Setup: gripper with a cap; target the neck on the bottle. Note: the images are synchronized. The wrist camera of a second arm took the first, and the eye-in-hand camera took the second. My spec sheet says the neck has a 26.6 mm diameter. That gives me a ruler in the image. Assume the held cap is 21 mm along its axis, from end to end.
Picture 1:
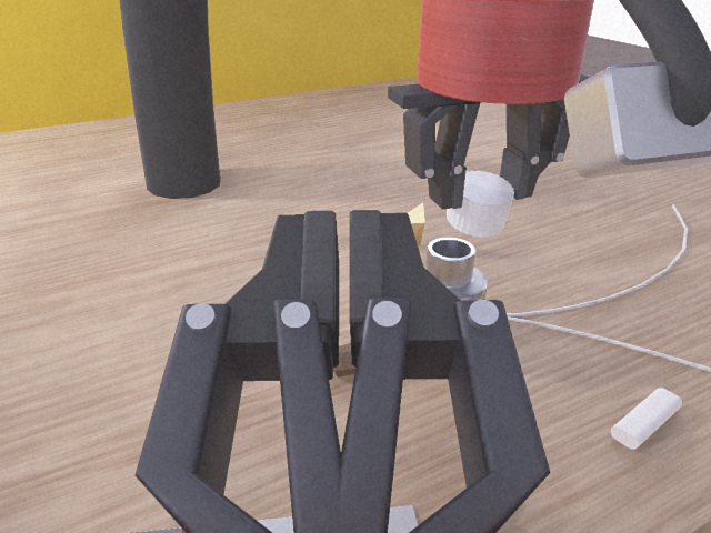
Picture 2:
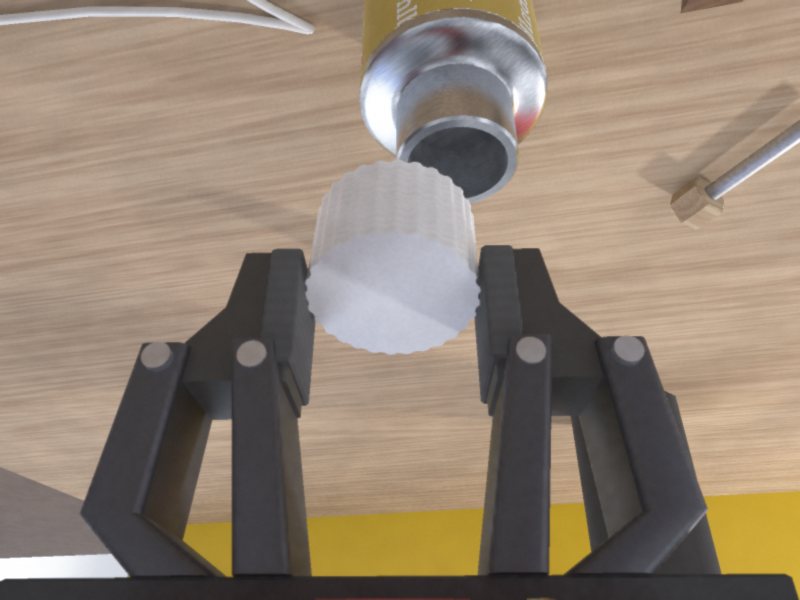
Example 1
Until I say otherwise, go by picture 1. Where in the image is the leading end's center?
(475, 218)
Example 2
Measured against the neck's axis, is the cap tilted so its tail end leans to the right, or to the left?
right
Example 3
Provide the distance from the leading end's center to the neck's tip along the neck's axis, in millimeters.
15.5
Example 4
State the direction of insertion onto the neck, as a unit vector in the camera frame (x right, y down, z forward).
[-0.01, 0.86, 0.51]
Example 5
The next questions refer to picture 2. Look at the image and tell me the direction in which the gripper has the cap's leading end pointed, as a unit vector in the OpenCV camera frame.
[0.02, -0.73, 0.69]
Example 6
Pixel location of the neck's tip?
(457, 165)
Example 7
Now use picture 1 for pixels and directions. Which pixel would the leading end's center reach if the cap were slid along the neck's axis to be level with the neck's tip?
(472, 243)
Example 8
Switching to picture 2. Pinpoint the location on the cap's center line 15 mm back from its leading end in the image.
(393, 277)
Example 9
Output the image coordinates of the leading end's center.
(395, 226)
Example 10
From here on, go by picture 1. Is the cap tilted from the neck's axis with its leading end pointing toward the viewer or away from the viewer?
away
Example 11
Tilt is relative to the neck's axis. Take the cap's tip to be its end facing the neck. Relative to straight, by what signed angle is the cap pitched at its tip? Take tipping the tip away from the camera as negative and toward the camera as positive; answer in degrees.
-9°
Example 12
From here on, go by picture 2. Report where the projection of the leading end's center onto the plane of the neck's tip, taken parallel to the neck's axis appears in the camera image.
(395, 171)
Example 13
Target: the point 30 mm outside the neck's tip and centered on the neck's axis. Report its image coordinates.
(465, 280)
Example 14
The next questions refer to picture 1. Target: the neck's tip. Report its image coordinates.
(451, 248)
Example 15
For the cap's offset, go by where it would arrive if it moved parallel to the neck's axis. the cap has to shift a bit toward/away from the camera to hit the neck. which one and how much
toward, 7.9 mm
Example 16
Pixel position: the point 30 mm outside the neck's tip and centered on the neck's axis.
(456, 198)
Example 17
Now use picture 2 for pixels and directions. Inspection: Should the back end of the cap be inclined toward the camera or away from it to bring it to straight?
The back end should be inclined 11° away from the camera.
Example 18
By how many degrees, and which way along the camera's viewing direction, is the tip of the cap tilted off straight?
11° away from the camera
